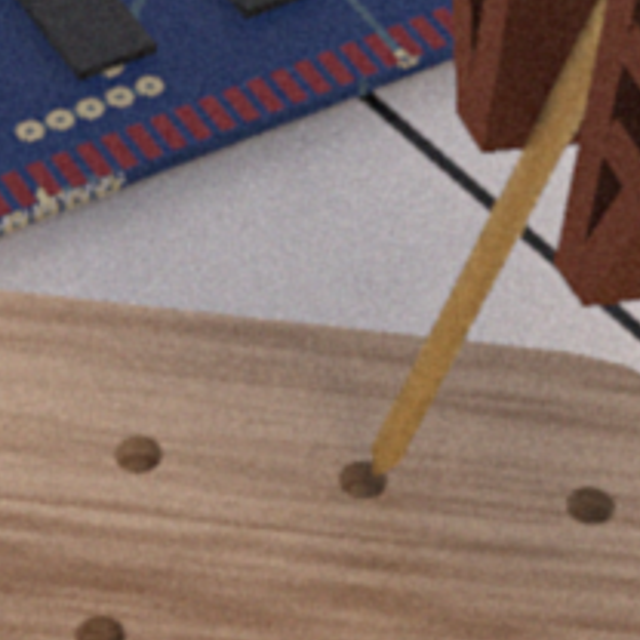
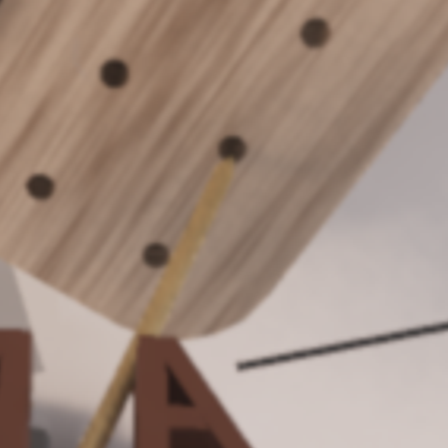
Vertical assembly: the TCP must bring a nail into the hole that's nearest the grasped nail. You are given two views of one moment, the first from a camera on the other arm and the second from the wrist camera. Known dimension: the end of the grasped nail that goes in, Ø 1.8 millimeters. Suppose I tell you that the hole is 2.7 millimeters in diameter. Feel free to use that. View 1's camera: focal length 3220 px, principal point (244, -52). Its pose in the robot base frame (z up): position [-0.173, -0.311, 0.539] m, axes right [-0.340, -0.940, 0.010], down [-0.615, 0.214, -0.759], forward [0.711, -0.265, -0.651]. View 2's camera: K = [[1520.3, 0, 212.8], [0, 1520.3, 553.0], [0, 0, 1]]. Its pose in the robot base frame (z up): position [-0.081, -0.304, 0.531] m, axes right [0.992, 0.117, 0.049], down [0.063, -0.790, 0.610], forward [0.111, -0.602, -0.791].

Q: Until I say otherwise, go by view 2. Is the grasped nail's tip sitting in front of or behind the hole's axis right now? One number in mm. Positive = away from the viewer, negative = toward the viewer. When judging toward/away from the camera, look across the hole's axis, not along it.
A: 0.7
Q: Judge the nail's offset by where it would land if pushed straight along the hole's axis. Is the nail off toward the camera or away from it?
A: away
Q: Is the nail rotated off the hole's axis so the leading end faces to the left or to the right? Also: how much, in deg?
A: Right, 16.7 degrees
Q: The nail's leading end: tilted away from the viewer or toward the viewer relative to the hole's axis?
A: Toward
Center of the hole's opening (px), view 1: (362, 479)
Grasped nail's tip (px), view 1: (375, 474)
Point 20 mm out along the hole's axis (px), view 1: (376, 227)
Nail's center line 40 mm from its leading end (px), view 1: (581, 76)
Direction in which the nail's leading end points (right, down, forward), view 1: [-0.20, 0.59, 0.78]
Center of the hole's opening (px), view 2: (232, 149)
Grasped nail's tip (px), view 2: (231, 157)
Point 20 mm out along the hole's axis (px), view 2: (247, 248)
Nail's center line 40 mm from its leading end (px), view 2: (107, 417)
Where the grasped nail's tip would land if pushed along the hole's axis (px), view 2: (230, 157)
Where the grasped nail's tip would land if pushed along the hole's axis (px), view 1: (375, 476)
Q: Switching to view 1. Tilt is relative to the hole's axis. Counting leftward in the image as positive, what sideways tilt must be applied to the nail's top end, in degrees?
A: 12.1°
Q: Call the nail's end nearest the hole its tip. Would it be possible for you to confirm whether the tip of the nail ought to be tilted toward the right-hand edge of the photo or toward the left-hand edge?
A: It ought to be tilted toward the right-hand edge.
